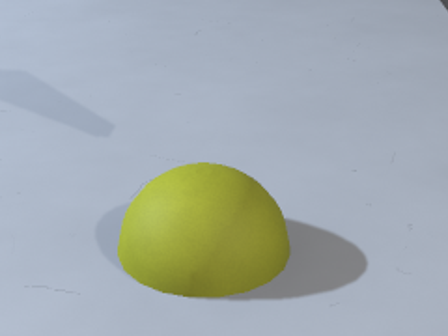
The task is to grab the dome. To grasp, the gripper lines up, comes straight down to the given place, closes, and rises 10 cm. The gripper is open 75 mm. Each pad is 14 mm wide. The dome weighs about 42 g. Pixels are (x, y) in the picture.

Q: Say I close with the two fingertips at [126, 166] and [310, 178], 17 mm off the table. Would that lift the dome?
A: No.
